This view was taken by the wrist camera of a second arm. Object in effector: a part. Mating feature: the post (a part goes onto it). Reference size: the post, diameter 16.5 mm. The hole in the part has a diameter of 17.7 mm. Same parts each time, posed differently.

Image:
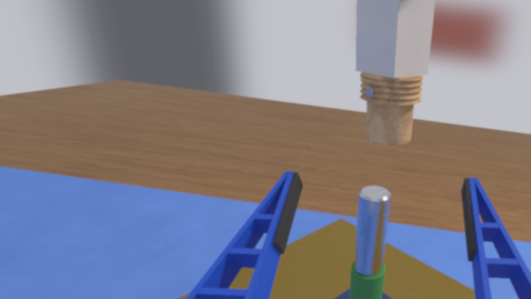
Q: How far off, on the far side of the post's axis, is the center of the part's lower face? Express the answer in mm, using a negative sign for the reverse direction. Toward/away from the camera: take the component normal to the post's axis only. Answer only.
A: 0.7

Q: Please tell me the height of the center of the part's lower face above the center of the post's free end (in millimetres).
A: 29.1

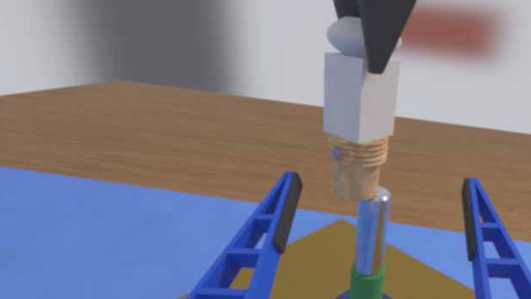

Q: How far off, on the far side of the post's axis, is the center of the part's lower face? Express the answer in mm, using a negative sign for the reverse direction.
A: -3.2

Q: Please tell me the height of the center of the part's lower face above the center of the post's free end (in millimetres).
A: 1.2

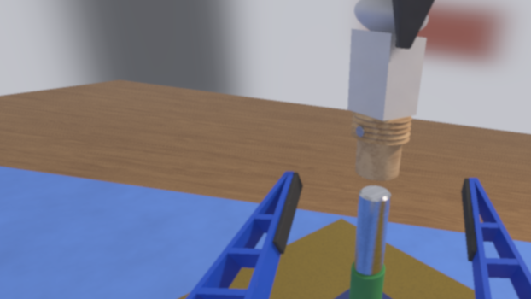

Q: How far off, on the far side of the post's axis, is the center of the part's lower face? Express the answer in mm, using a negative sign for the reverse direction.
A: 0.0

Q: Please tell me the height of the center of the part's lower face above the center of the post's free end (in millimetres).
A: 11.2

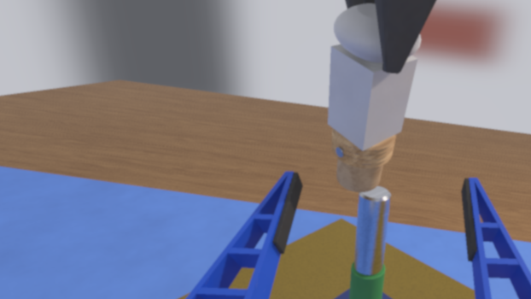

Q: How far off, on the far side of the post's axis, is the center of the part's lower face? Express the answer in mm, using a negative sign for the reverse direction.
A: -0.9

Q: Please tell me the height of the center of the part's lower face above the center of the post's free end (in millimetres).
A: 7.9

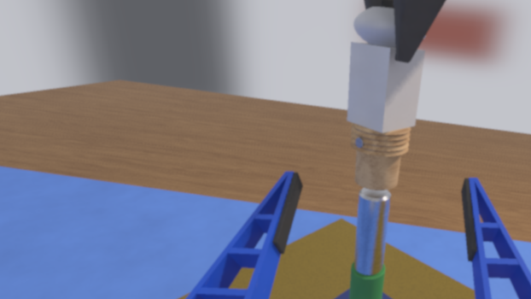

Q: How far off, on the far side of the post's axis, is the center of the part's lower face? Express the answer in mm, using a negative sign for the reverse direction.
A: -0.2

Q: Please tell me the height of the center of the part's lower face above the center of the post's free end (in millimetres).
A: 6.1

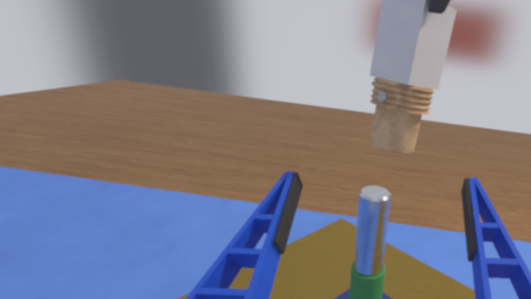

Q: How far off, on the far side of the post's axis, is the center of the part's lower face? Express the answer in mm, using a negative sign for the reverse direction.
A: -1.2

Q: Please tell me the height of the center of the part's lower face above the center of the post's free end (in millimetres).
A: 25.6

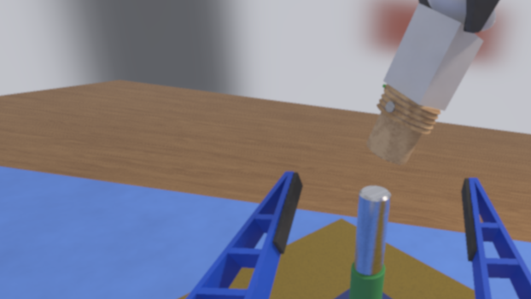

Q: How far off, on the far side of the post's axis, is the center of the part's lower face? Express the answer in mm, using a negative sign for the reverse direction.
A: -0.1

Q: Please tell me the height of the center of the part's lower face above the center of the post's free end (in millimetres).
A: 21.9

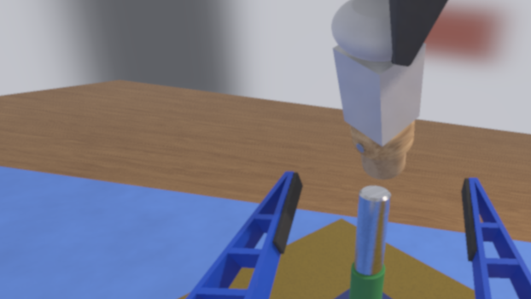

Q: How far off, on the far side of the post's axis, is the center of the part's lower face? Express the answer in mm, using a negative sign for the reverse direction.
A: 2.2

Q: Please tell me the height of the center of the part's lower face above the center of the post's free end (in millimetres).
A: 15.6
